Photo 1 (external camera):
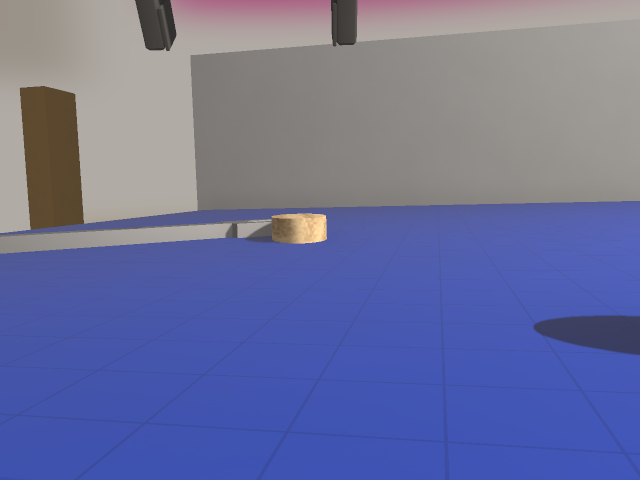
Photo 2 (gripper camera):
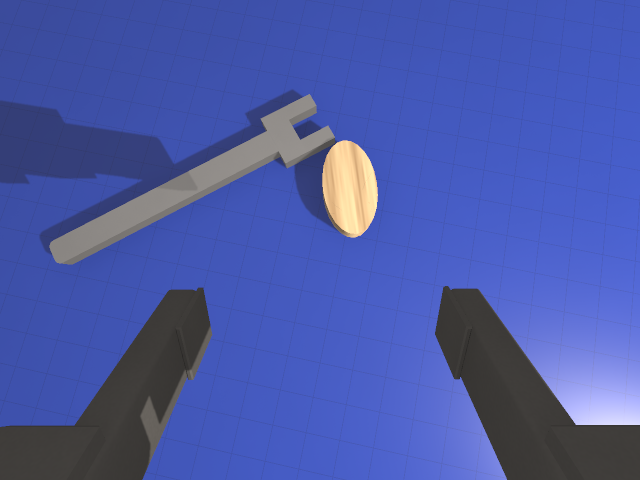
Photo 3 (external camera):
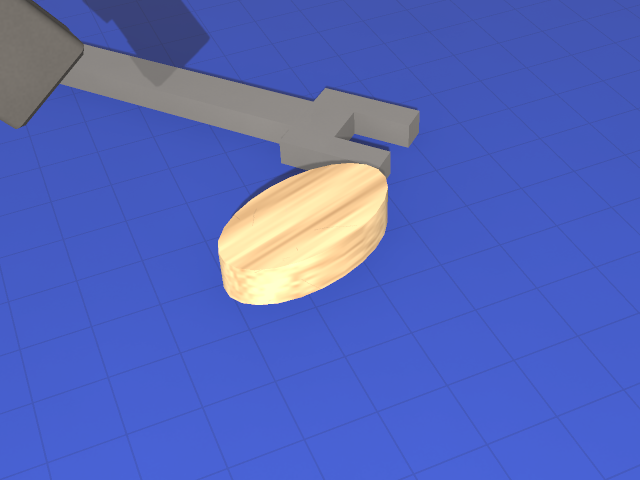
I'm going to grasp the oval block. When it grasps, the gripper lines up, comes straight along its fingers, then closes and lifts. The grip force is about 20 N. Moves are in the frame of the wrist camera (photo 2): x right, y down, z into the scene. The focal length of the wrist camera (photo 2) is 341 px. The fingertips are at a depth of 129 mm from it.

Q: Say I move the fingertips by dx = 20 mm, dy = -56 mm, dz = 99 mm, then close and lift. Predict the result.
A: The fingers miss it, and close on air.
